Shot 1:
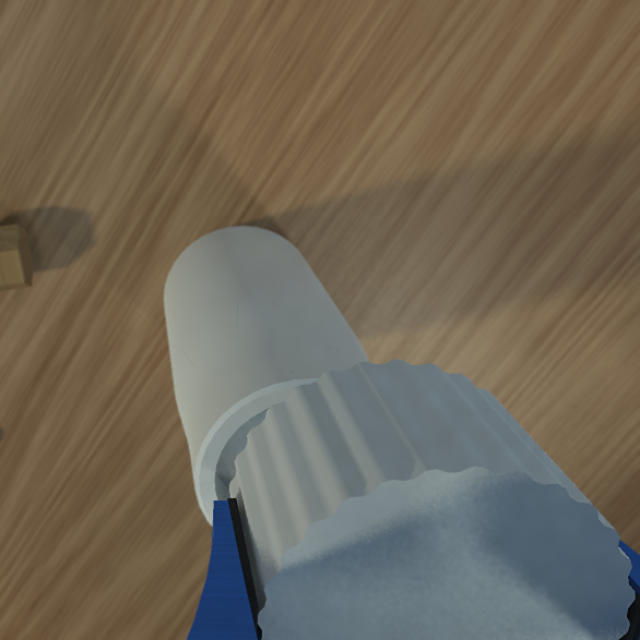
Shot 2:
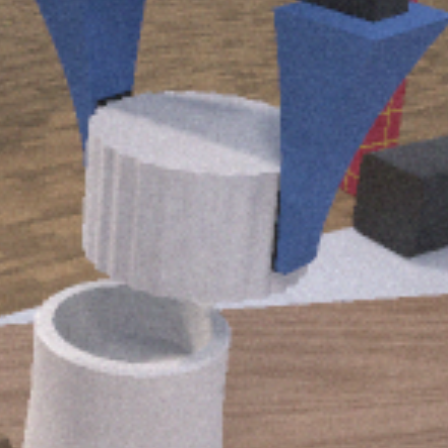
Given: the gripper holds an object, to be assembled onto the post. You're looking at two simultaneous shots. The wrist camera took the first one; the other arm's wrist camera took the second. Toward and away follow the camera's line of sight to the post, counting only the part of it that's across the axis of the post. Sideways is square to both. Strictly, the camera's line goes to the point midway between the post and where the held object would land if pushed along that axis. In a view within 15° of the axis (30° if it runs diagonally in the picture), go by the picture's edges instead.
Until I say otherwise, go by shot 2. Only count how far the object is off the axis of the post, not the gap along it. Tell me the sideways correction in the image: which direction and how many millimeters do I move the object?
Left, 13 mm

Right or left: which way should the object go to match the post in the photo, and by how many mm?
Left, 13 mm

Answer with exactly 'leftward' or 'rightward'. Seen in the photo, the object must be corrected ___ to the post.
leftward

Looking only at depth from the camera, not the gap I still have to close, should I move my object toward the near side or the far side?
Toward the near side.
